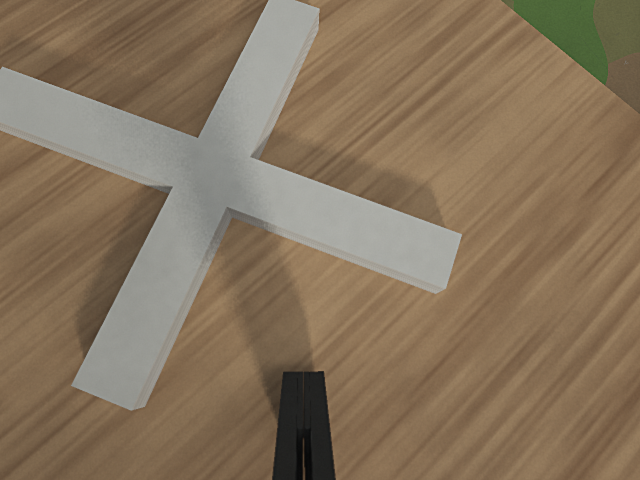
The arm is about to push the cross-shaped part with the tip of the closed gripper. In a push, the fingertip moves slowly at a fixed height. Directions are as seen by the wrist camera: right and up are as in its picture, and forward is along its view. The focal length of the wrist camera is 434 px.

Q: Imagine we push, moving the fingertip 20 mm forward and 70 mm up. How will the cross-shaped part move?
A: It slides, and turns counterclockwise by about 20° (seen from above).

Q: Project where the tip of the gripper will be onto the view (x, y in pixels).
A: (306, 181)

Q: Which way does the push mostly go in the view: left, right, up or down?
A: up

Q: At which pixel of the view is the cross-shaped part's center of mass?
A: (215, 178)

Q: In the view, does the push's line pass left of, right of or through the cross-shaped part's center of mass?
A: Right of it
